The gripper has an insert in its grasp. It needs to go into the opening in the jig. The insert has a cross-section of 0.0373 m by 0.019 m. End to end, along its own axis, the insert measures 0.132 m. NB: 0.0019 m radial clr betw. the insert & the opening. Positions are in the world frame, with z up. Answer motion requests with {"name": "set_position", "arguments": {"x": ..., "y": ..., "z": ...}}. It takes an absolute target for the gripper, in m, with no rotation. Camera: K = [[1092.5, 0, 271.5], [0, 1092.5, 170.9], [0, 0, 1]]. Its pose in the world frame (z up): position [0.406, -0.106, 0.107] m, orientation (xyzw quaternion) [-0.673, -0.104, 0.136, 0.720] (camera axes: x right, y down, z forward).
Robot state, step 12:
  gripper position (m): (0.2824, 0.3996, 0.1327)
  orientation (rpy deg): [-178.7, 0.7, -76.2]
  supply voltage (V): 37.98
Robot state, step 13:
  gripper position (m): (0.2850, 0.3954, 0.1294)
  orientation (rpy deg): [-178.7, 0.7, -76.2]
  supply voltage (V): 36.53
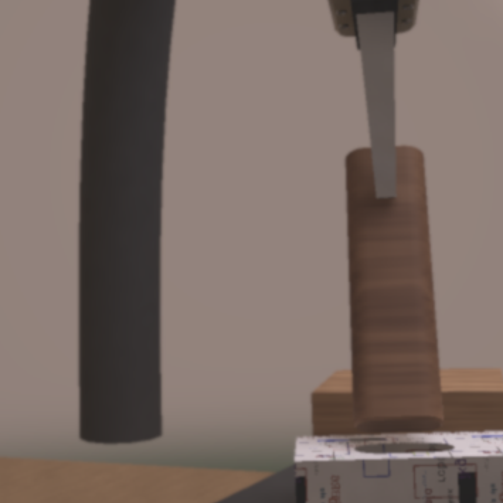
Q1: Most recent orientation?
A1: [-178.7, 0.7, -76.2]
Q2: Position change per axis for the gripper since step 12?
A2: (0.0026, -0.0042, -0.0033)
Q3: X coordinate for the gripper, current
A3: 0.2850 m
